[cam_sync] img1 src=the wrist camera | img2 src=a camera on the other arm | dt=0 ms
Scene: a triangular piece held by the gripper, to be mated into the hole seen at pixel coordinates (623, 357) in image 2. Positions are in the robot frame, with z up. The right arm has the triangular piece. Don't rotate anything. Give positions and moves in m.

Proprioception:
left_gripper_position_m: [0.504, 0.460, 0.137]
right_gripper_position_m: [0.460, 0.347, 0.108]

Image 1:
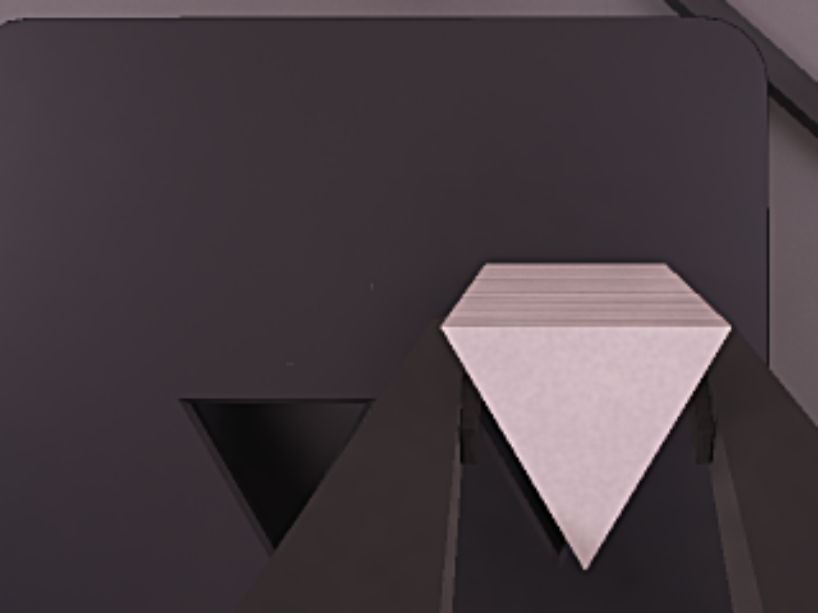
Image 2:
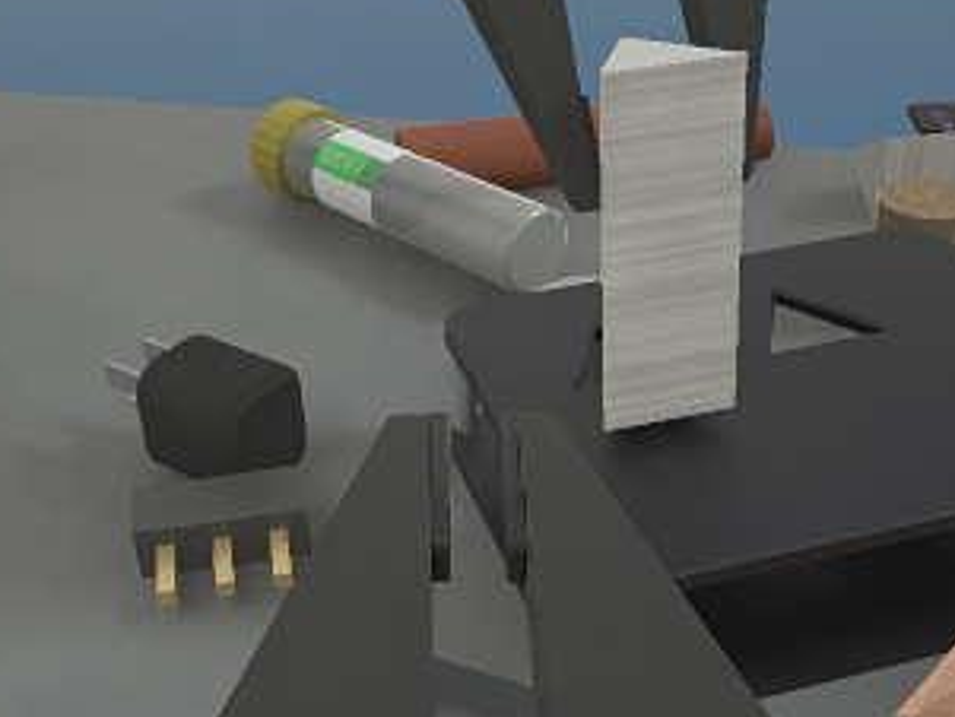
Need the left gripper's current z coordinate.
0.137 m
